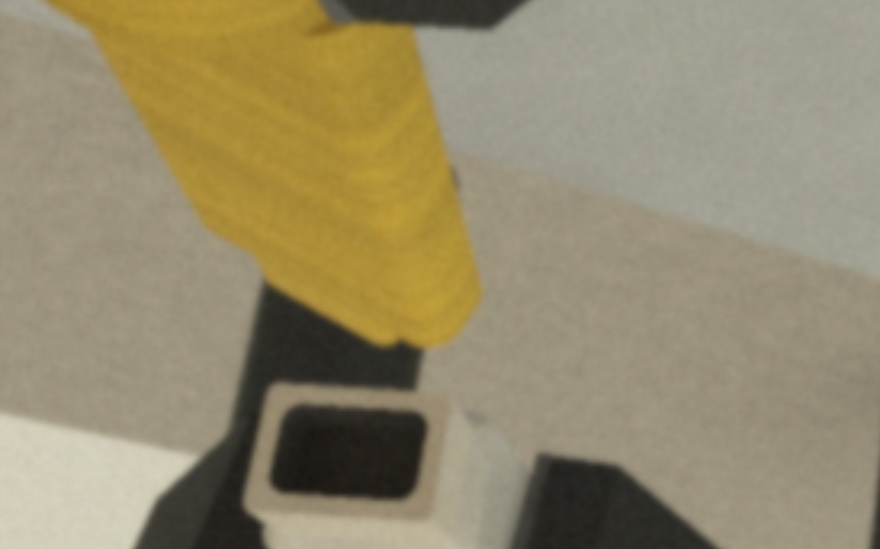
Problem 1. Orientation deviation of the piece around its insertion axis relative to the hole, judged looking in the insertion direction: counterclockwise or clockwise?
clockwise

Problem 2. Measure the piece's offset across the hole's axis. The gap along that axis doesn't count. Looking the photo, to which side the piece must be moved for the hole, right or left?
Left

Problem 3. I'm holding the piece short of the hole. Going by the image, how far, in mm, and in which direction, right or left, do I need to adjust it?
3.8 mm, left

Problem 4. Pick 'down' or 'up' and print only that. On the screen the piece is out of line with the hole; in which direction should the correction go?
down

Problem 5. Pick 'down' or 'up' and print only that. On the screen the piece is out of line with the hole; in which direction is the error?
up

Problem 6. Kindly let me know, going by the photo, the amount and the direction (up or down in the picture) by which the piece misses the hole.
Up, 8.9 mm

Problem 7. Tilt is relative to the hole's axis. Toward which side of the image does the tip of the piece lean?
Left

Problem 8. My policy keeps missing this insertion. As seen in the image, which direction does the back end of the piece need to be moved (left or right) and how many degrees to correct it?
Left, 8 degrees

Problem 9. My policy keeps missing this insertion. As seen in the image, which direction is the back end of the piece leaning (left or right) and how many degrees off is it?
Right, 8 degrees
